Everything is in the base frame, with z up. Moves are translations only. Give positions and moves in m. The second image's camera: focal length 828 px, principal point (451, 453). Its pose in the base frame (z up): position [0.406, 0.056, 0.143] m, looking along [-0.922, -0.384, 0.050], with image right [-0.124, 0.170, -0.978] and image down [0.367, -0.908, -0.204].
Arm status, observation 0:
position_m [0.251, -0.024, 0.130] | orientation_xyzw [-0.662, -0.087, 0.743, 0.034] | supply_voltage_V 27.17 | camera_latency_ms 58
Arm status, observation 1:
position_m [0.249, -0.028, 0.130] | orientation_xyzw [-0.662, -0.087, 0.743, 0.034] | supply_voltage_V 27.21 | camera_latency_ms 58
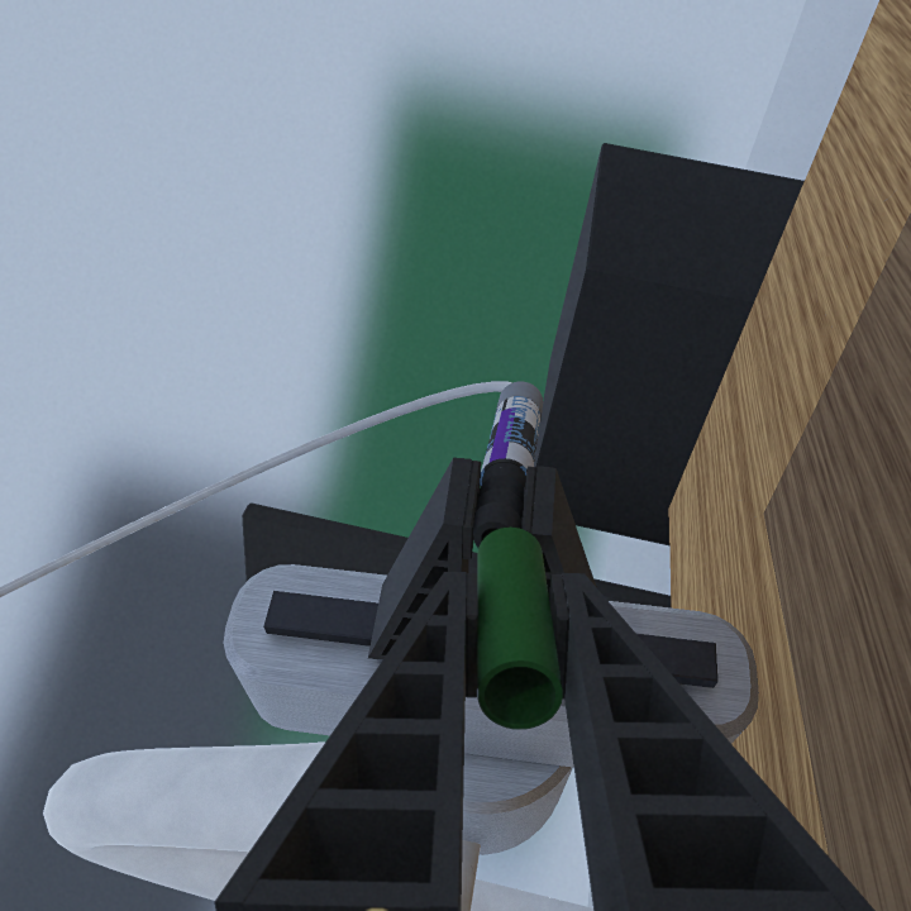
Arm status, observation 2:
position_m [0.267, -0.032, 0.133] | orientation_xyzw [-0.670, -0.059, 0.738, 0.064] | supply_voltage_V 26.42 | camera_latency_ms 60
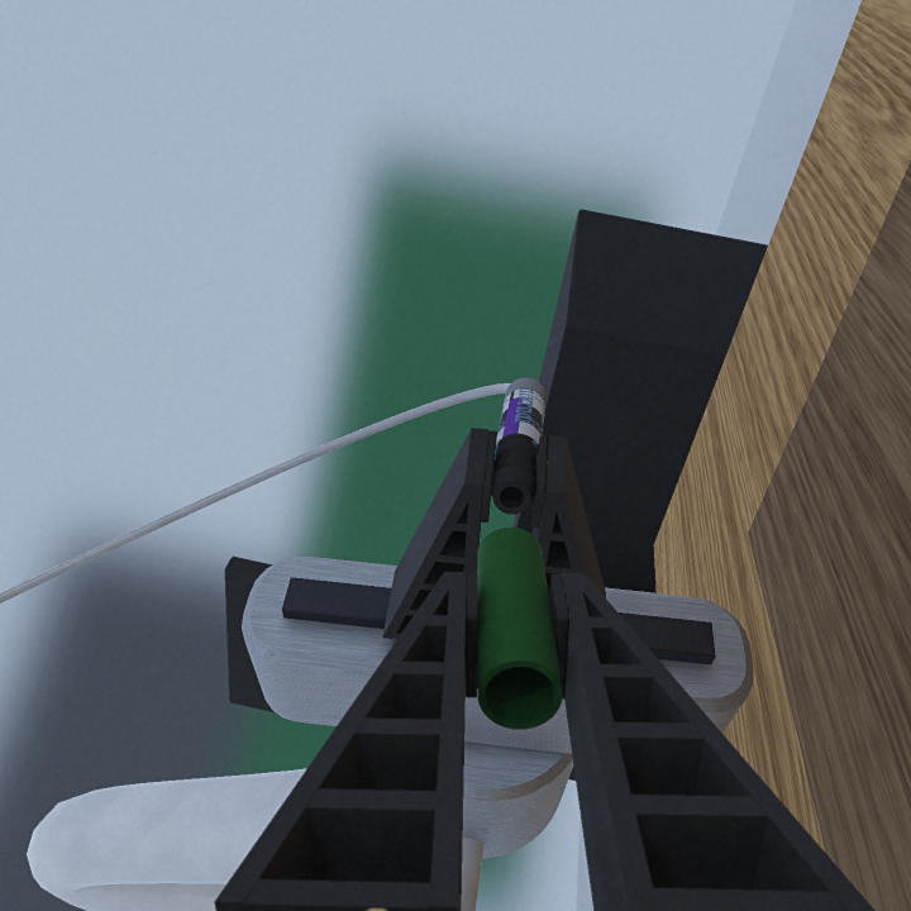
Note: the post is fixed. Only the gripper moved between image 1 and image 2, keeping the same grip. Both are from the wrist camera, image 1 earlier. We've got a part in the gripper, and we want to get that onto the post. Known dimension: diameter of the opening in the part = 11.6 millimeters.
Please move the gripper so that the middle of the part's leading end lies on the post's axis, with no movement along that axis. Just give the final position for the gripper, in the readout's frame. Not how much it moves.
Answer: [0.267, -0.027, 0.135]
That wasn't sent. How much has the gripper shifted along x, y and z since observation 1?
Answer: [0.018, -0.004, 0.003]
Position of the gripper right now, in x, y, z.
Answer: [0.267, -0.032, 0.133]
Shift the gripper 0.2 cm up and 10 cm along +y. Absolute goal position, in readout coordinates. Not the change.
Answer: [0.267, 0.068, 0.135]
